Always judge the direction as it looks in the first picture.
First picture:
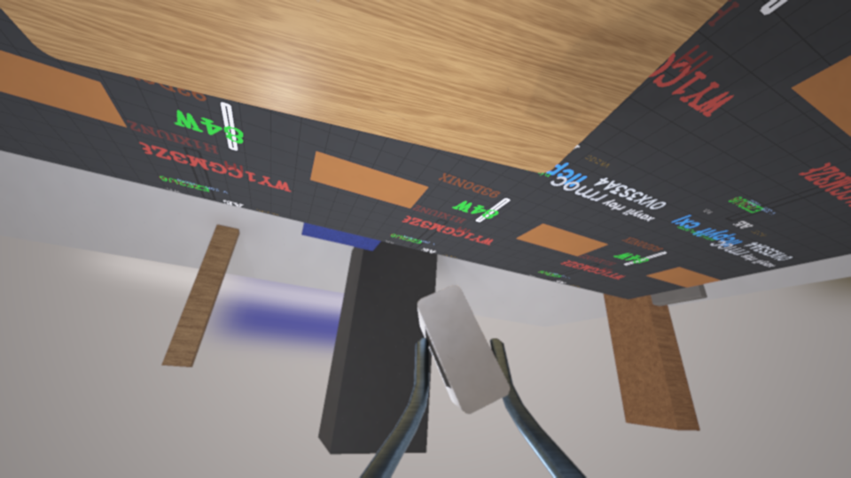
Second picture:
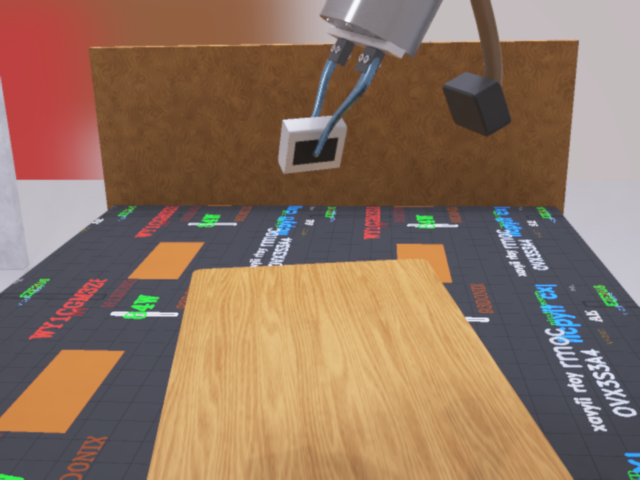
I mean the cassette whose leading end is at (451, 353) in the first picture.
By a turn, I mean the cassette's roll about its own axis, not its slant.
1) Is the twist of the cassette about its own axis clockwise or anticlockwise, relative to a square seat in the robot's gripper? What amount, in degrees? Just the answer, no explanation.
24° anticlockwise
